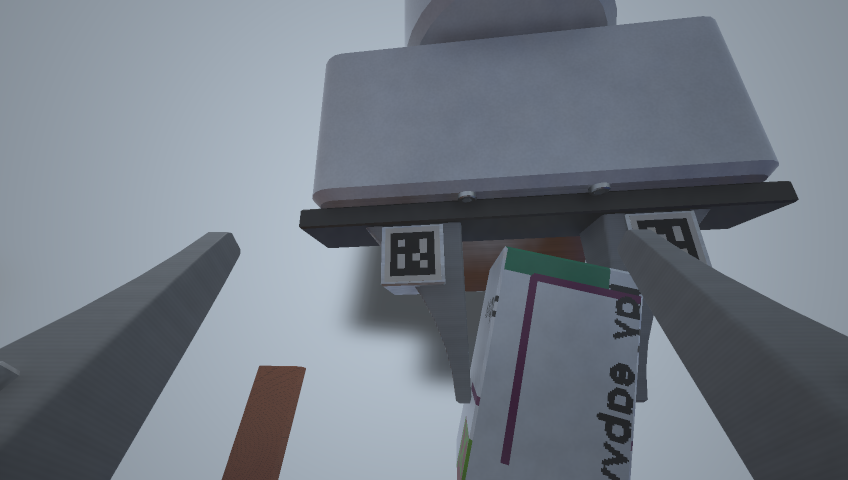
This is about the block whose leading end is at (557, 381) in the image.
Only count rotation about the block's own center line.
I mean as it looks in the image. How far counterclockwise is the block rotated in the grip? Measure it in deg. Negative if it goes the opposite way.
-15
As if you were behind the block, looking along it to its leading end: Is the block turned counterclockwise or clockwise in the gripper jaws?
counterclockwise
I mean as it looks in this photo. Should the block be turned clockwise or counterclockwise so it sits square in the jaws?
counterclockwise
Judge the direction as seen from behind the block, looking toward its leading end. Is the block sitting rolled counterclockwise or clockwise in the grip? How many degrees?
counterclockwise, 15 deg
